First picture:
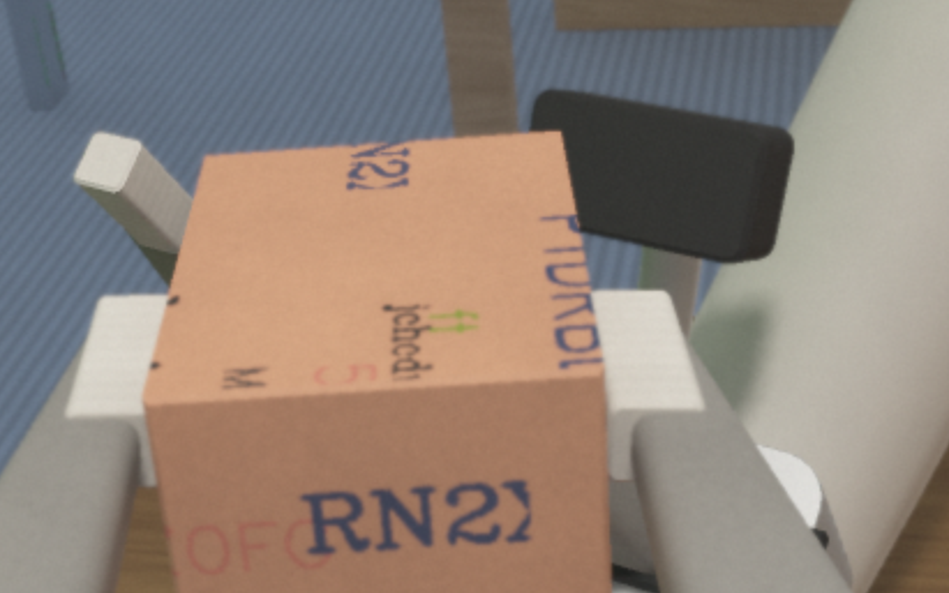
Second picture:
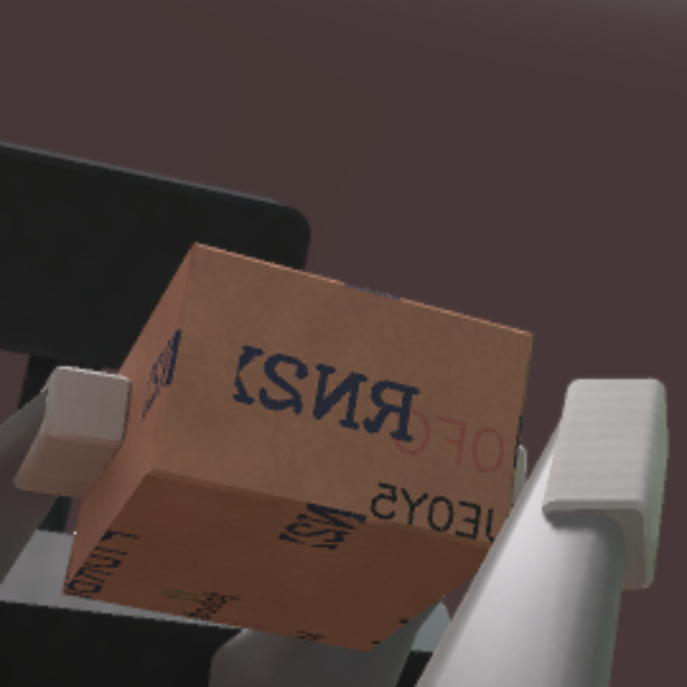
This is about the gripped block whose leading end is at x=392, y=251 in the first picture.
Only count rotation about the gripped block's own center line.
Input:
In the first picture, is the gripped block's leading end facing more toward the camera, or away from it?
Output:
Away

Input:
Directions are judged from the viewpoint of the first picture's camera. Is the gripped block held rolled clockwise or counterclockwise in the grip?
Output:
Counterclockwise
